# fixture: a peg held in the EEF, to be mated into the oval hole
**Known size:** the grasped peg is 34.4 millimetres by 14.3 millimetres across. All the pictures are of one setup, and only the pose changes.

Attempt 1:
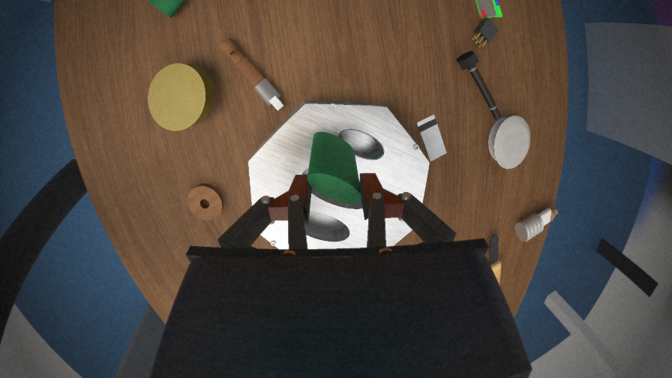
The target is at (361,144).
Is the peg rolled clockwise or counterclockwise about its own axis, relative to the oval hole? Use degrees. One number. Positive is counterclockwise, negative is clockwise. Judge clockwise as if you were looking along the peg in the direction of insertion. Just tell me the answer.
-5
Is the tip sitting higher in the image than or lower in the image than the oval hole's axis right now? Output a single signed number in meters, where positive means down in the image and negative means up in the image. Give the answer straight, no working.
-0.0008
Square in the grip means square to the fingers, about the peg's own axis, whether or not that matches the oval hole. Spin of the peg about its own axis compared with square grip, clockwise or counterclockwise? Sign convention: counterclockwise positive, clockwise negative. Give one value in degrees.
-32
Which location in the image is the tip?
(334,145)
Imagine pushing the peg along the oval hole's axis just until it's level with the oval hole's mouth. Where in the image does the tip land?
(334,144)

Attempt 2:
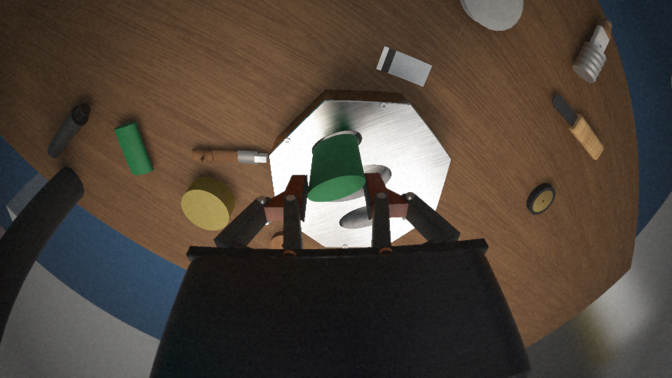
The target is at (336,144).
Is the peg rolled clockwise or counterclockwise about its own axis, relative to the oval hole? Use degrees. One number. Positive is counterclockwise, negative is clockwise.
0
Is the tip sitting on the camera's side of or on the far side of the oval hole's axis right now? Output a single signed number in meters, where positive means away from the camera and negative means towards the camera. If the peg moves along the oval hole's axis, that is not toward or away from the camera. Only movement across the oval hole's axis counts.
-0.0001
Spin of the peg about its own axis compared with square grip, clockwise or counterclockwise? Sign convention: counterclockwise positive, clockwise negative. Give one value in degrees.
20
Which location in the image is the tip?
(334,145)
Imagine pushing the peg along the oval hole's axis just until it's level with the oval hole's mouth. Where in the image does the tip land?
(334,144)

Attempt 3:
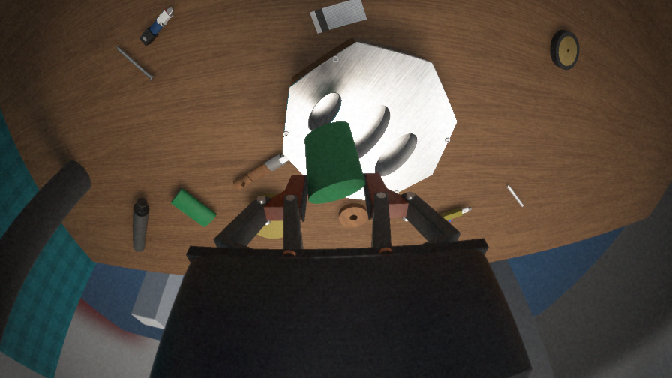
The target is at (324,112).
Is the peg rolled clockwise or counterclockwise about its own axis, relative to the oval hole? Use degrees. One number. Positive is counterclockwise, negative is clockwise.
-34
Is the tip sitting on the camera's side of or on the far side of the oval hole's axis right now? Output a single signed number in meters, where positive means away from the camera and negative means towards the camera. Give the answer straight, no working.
0.0037
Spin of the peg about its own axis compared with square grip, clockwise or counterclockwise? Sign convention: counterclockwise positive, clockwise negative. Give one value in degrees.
20
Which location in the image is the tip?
(326,132)
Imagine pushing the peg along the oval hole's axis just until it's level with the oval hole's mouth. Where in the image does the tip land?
(326,117)

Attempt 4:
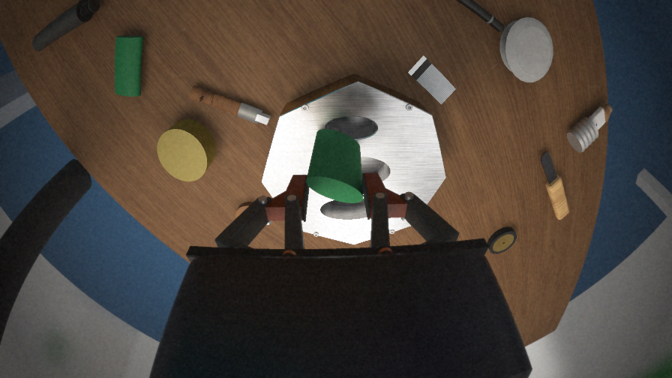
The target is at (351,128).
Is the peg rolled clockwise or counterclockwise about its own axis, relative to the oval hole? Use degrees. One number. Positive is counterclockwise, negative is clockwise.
-25
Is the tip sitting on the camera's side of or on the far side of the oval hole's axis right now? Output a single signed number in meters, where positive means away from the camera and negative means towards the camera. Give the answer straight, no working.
0.0072
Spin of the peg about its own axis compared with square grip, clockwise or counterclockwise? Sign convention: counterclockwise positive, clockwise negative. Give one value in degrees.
-25
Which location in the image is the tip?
(338,140)
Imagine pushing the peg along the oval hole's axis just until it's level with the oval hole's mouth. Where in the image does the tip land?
(338,138)

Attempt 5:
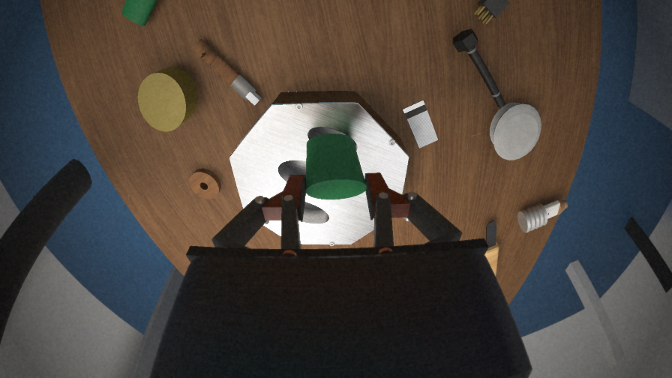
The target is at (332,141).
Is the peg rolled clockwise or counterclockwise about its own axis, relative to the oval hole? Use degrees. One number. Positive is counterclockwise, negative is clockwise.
23
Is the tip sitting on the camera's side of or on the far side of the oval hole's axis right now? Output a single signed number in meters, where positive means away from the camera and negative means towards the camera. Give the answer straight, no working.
-0.0012
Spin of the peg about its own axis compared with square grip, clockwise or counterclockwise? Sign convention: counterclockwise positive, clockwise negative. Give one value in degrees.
0
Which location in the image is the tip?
(330,142)
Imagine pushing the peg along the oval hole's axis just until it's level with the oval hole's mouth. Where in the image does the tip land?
(330,139)
